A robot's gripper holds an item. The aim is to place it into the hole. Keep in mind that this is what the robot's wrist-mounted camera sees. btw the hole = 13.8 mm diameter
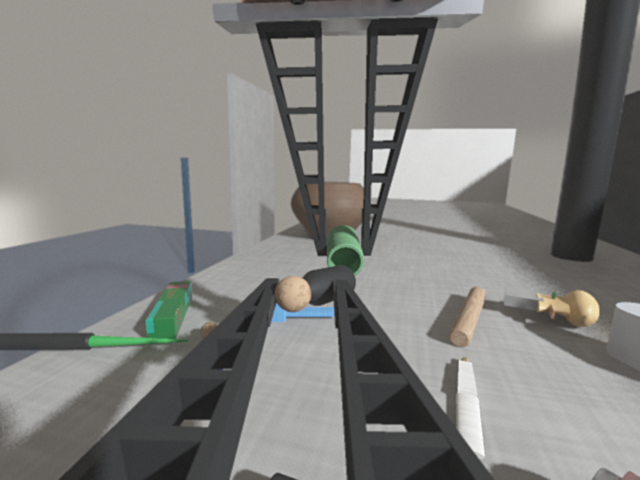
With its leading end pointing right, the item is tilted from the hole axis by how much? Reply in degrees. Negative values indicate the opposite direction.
28

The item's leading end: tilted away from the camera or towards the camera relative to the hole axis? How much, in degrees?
20° away

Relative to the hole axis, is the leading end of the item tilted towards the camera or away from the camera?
away

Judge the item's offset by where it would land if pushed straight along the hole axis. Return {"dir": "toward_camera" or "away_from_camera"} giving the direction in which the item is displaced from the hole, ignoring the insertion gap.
{"dir": "away_from_camera"}

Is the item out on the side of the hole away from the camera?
Yes
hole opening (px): [345, 261]
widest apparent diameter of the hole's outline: 31 px
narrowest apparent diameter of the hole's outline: 28 px
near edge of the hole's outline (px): [343, 247]
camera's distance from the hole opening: 15.2 cm
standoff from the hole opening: 17.4 mm
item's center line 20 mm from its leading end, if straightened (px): [344, 305]
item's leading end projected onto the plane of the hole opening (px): [340, 264]
